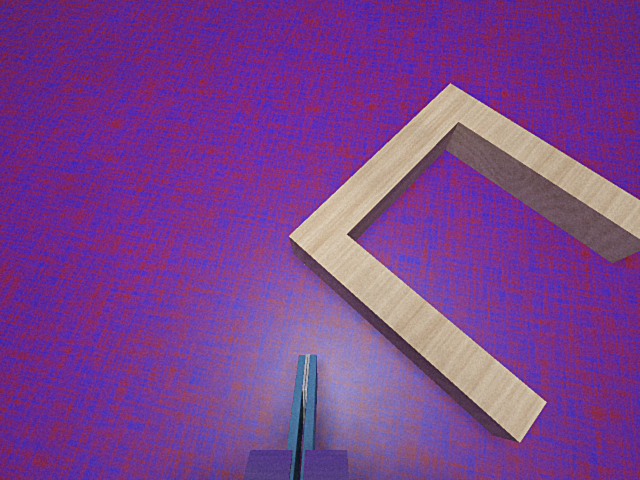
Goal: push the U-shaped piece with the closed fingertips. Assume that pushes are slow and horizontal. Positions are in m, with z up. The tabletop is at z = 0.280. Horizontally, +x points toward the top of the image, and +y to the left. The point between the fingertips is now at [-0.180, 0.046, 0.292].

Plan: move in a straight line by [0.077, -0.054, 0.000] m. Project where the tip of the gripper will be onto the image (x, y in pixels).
[405, 223]

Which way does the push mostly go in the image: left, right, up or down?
up

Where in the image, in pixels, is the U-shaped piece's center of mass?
[446, 220]

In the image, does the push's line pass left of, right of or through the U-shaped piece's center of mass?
Left of it

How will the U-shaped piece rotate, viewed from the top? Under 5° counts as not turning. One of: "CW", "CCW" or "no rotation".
CW
